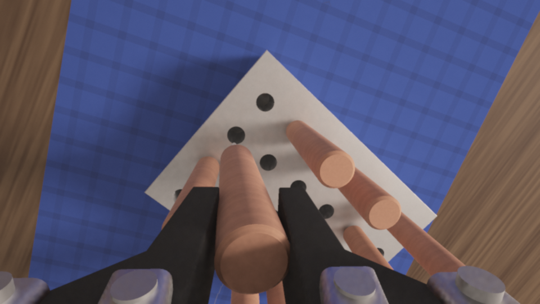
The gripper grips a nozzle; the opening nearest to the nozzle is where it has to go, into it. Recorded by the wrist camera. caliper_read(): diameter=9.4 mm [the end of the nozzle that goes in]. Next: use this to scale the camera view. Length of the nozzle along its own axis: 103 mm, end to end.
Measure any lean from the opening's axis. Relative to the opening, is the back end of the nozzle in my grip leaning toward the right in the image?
Yes
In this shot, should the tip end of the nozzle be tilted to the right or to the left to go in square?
It should be tilted to the right.
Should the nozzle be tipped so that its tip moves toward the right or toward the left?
Its tip should move toward the right.
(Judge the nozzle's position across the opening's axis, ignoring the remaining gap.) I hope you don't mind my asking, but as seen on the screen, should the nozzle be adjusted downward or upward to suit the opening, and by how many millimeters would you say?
Upward, 2.6 mm
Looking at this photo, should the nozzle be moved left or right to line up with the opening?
It should be moved right.
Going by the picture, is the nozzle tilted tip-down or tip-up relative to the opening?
tip-down
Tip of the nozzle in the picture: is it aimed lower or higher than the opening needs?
lower
